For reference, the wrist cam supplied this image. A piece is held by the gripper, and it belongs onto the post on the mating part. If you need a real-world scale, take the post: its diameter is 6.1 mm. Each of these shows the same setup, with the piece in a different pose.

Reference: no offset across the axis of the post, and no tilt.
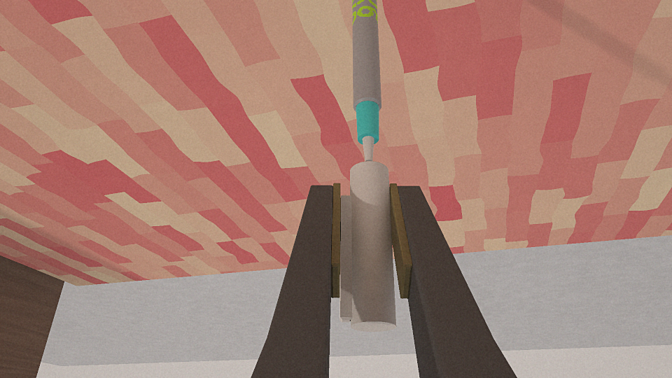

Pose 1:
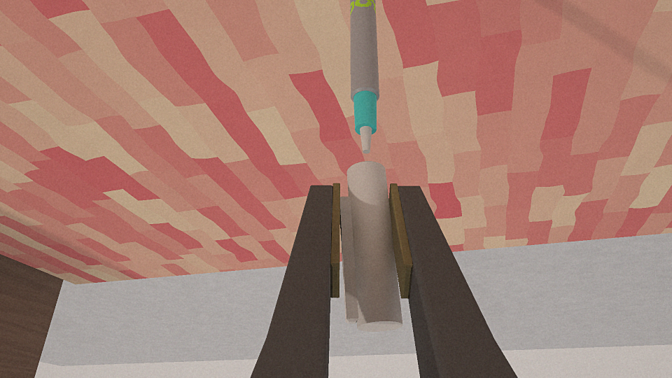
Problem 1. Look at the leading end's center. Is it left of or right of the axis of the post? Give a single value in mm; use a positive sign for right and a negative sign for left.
-0.2
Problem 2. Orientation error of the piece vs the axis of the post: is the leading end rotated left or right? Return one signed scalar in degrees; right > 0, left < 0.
-3
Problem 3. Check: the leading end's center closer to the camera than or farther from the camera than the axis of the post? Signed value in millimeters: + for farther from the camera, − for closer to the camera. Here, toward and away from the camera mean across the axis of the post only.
2.4

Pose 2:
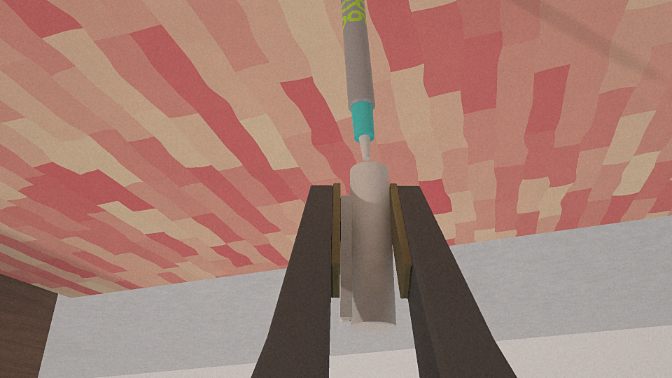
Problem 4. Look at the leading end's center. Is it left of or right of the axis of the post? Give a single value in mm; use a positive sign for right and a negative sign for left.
0.4
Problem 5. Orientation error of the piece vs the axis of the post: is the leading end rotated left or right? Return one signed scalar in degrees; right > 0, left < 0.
3
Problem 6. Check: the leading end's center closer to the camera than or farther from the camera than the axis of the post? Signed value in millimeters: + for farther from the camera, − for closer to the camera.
-5.3

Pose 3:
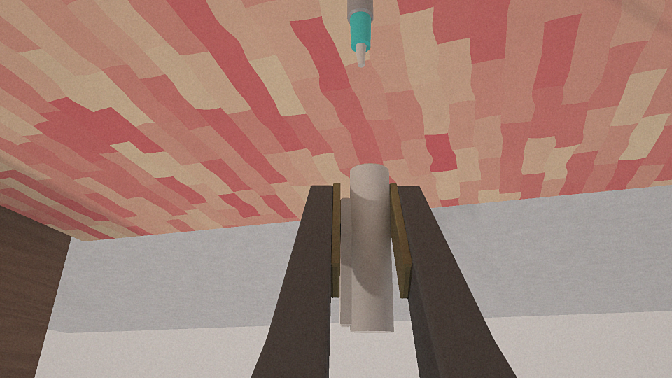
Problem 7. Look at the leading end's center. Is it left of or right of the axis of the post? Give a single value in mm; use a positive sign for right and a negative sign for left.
1.5
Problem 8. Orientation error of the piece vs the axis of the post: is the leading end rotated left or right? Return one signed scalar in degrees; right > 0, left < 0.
0

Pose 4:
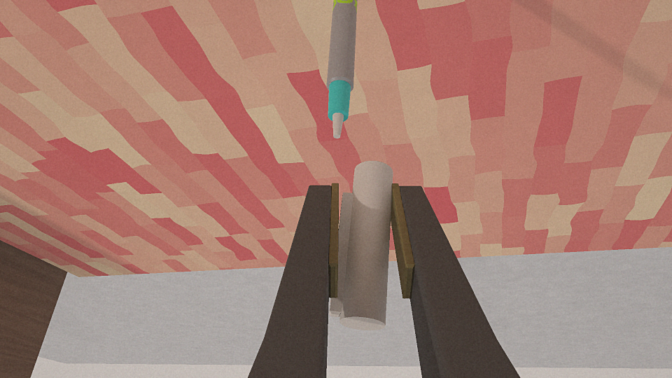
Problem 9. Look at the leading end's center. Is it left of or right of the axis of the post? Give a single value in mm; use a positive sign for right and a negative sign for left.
9.7
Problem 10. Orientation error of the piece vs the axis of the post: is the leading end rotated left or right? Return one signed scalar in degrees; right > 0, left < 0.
3
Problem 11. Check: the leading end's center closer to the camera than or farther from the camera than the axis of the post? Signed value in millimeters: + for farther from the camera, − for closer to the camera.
-1.0

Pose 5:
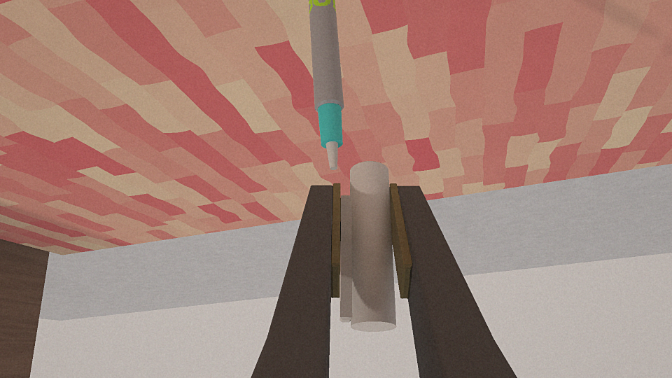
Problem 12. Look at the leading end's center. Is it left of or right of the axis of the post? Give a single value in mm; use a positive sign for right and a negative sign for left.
8.6
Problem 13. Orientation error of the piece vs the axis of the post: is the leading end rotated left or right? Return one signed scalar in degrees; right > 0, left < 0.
4
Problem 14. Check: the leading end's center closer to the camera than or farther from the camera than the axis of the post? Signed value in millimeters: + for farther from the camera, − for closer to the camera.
1.2

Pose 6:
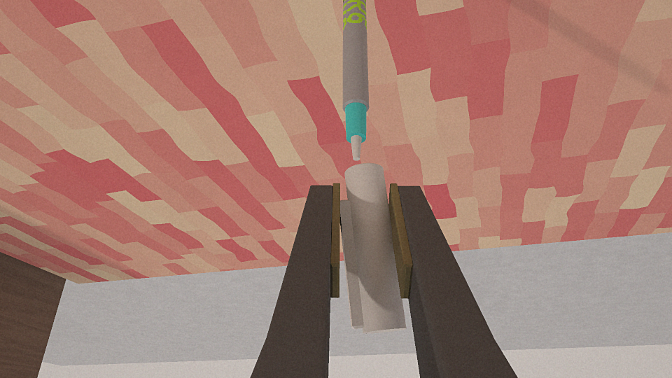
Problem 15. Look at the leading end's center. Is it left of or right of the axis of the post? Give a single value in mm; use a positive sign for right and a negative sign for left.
1.8
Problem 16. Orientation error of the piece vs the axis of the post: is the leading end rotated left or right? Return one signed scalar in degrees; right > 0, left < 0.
-6
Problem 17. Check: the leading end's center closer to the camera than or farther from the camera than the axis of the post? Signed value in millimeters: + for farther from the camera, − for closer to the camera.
-7.9

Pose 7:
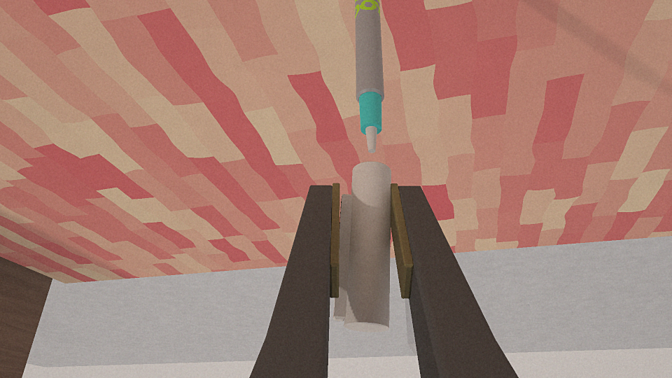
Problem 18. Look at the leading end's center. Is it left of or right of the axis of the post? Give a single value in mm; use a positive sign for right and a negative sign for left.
-0.2
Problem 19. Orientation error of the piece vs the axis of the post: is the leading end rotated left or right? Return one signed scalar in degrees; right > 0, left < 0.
3
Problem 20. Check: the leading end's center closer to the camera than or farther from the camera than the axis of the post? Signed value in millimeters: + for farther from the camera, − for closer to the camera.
-0.1
